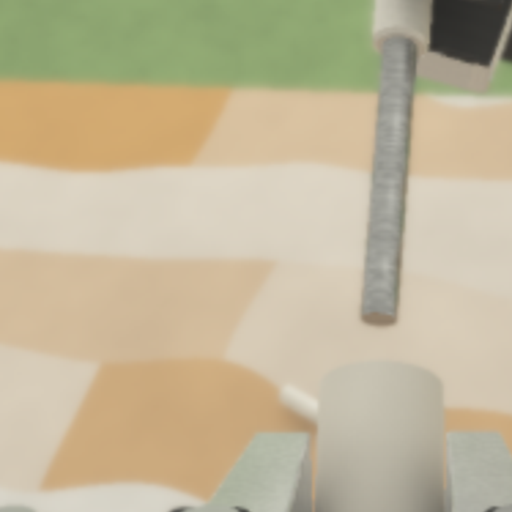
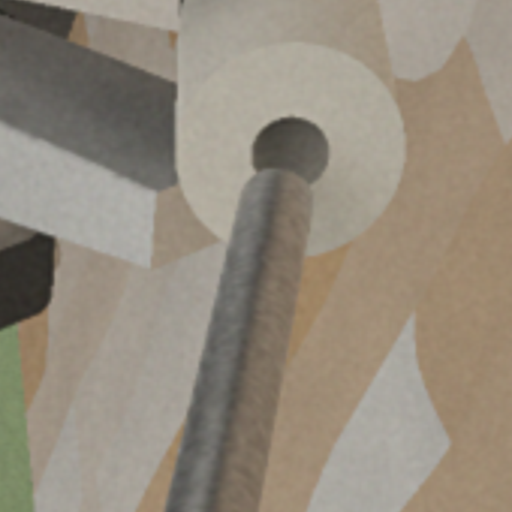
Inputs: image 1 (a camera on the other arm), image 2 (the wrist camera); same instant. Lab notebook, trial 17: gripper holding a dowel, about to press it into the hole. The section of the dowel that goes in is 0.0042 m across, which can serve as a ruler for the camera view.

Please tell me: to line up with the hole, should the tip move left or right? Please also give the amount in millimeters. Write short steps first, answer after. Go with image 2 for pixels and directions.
Tip at (276, 203), hole at (290, 154)
Gap along the axis ≈ 7.7 mm
Pushed straight in, it lands at (272, 147)
Its miss has a component of 17.2 px left
Scale that way ≈ 17.3 px/mm
Offset = 17.2 / 17.3 = 1.0 mm
Answer: 1.0 mm right
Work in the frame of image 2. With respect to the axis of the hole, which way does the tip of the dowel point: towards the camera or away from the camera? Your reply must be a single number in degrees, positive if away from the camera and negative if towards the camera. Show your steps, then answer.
Tip at (276, 203)
20 mm back along its center line: (235, 399)
If it were straight, that would be at (288, 380)
The difference has a component of 16.4 px away from the camera
At about 18.42 px/mm, that's 16.4 / 18.42 = 0.9 mm
Its tail end leans asin(0.9 / 20) = 3° that way, so its tip points towards the camera
Answer: -3
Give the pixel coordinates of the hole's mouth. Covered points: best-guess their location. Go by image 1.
(381, 388)
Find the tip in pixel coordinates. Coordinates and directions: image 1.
(378, 319)
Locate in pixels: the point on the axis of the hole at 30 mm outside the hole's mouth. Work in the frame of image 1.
(383, 154)
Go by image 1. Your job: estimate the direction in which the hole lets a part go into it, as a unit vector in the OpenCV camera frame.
[0.01, 0.92, -0.39]
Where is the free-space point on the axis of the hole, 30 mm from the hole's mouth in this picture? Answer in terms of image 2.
(312, 411)
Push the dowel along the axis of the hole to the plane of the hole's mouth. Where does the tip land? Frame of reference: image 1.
(377, 384)
